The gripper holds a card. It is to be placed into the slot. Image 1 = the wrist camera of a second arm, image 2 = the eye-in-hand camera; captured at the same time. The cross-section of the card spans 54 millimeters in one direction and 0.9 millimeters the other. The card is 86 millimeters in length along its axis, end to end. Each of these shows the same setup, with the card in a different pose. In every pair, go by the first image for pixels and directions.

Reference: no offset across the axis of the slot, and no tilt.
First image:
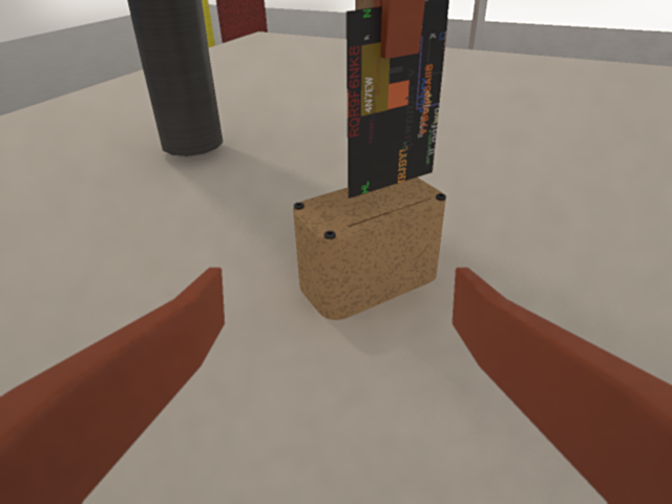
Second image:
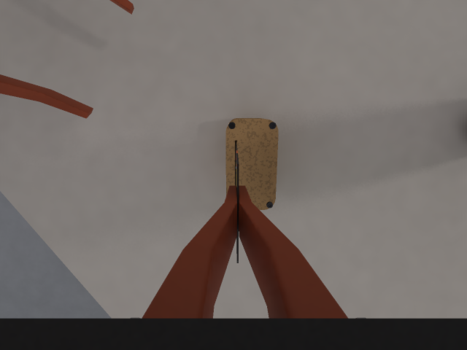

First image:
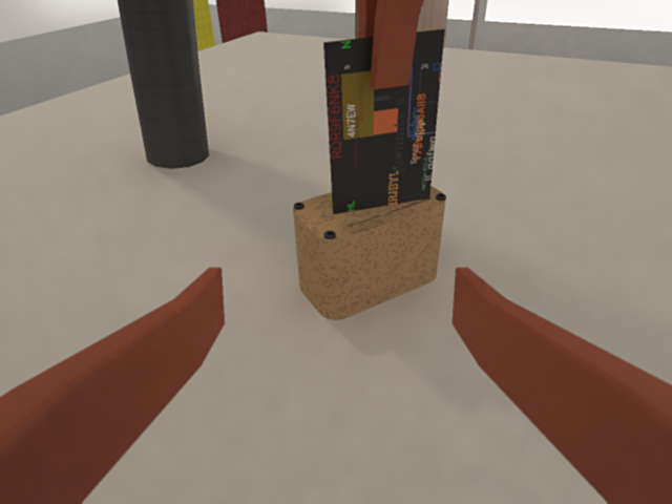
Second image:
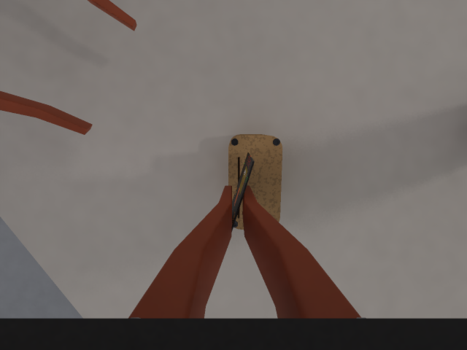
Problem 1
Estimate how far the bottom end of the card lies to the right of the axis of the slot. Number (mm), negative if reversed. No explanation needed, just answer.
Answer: -4.8

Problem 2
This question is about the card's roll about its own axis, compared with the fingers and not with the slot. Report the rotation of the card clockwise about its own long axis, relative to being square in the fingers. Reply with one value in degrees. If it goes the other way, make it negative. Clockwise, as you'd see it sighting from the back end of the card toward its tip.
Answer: 17

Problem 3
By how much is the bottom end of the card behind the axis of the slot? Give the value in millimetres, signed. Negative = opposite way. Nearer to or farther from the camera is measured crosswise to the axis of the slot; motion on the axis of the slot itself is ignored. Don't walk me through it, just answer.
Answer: -3.9

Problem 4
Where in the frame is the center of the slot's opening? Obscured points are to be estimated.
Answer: (390, 211)
